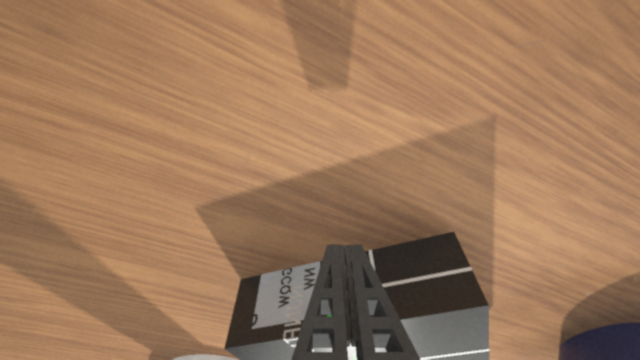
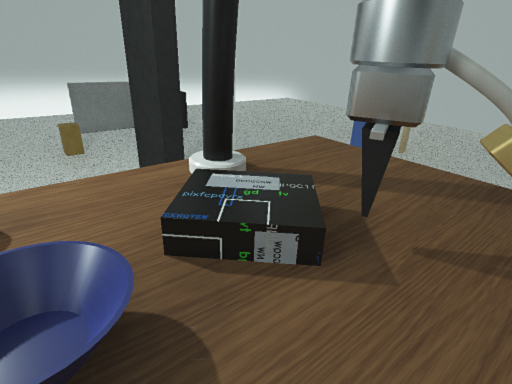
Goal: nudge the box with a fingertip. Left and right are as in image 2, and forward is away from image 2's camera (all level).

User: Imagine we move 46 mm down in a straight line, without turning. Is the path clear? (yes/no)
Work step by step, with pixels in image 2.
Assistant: Path of the gripper's tip: (365, 214) to (357, 253)
Height above the table: 31 mm to -15 mm
After 31 mm, a finger hits the table at (362, 242).
Answer: no
